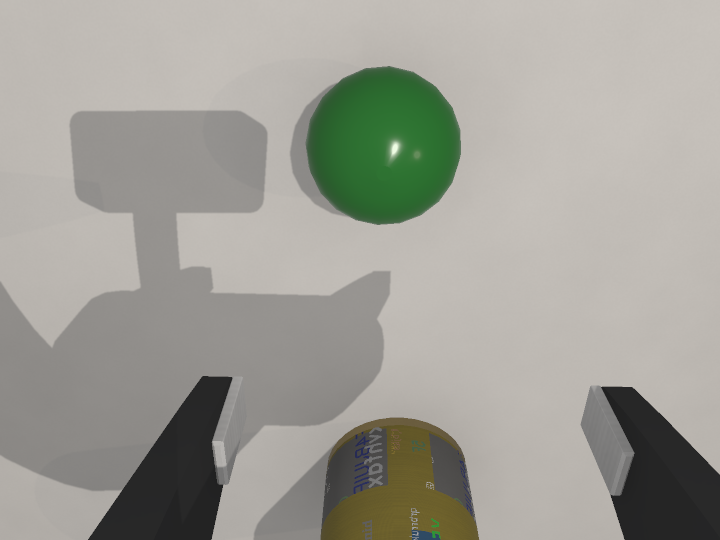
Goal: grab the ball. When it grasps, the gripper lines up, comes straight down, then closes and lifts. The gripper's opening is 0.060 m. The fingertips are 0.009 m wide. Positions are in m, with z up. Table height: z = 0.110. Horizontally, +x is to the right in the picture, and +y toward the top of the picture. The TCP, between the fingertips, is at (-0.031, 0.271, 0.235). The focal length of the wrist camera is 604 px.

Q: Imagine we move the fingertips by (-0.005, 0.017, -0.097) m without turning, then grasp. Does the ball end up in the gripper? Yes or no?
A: Yes

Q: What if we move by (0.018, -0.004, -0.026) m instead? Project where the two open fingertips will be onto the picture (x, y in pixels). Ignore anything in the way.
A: (351, 333) and (628, 340)

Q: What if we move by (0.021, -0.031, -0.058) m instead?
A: (367, 348) and (578, 353)

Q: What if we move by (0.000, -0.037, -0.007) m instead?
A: (266, 505) and (544, 513)
